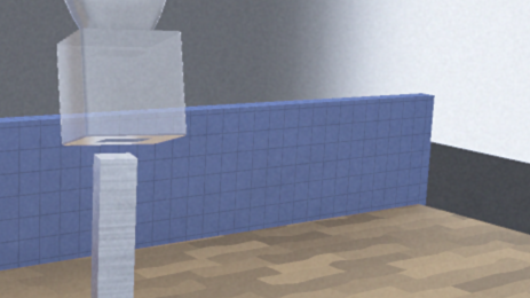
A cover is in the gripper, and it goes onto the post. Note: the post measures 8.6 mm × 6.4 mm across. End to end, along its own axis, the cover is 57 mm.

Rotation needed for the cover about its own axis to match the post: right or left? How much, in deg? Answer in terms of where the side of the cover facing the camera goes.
left, 3.5°

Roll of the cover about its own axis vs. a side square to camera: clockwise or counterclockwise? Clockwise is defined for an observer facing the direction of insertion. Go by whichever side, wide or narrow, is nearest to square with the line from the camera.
counterclockwise

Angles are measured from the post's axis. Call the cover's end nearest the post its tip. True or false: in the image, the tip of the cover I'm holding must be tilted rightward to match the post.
False

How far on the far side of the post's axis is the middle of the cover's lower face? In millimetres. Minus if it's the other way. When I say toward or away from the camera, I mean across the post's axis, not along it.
-46.0

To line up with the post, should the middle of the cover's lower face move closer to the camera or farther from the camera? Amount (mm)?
farther, 46.0 mm

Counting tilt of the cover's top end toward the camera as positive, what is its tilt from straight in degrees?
-15.1°

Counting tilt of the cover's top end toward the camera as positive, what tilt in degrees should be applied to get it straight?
15.1°
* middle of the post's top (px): x=115, y=156
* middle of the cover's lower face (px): x=123, y=140
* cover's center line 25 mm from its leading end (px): x=116, y=8
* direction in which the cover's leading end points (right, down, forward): [0.06, 1.00, -0.04]
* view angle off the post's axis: 79.1°
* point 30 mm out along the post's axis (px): x=118, y=25
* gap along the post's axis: 12.0 mm
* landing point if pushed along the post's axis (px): x=121, y=202
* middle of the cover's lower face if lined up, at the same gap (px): x=116, y=104
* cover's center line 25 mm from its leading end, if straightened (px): x=126, y=5
